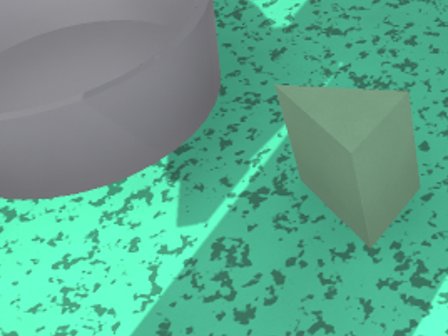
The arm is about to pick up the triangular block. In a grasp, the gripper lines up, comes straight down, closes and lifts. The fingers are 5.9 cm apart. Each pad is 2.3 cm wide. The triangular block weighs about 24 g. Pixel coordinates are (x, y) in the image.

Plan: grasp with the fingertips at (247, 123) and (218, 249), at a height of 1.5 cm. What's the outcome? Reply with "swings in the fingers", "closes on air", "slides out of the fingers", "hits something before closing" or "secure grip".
closes on air
